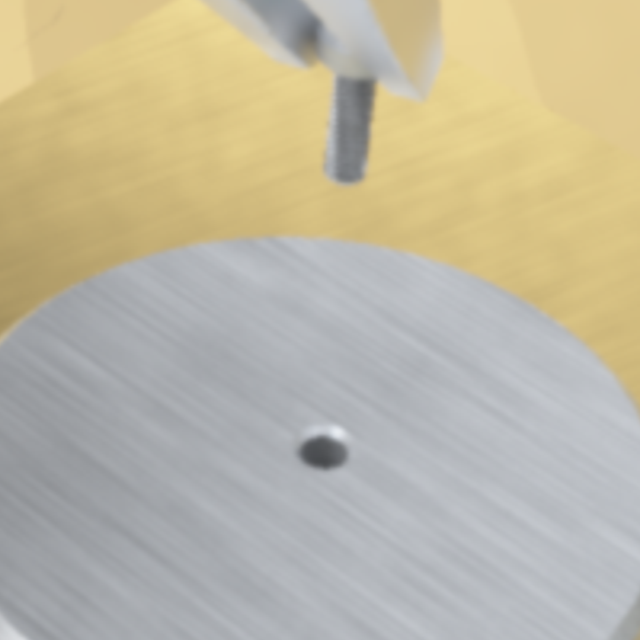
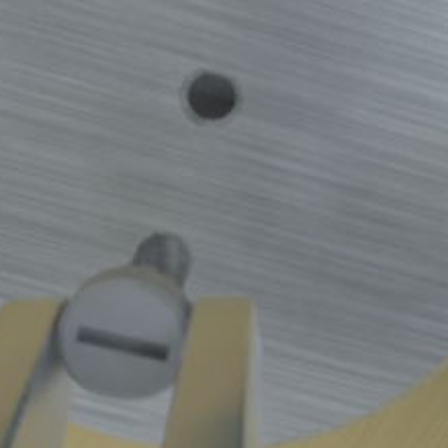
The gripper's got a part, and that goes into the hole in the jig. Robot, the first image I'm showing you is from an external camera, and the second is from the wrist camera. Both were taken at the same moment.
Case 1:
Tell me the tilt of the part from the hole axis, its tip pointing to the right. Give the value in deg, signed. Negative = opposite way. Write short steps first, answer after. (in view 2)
Tip at (164, 257)
20 mm back along its center line: (124, 341)
If it were straight, that would be at (114, 348)
The difference has a component of 9.8 px to the right
At about 14.14 px/mm, that's 9.8 / 14.14 = 0.7 mm
Its rear end leans asin(0.7 / 20) = 2° that way, so its tip points to the left
=> -2
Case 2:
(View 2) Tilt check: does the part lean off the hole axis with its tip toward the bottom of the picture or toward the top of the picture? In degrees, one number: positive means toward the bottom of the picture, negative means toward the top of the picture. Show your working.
Tip at (164, 257)
20 mm back along its center line: (124, 341)
If it were straight, that would be at (114, 348)
The difference has a component of 5.9 px toward the top of the picture
At about 13.0 px/mm, that's 5.9 / 13.0 = 0.5 mm
Its rear end leans asin(0.5 / 20) = 1° that way, so its tip points toward the bottom of the picture
=> +1
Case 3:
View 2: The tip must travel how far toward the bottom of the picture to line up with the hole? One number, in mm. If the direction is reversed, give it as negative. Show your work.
Tip at (164, 257), hole at (210, 97)
Gap along the axis ≈ 48.7 mm
Pushed straight in, it lands at (233, 134)
Its miss has a component of 37.2 px toward the bottom of the picture
Scale that way ≈ 7.71 px/mm
Offset = 37.2 / 7.71 = 4.8 mm
=> -4.8
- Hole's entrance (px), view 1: (324, 447)
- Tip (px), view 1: (344, 172)
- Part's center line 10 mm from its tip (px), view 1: (352, 103)
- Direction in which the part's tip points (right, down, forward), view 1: [-0.02, 0.81, 0.59]
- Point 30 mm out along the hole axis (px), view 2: (169, 154)
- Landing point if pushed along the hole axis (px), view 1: (326, 478)
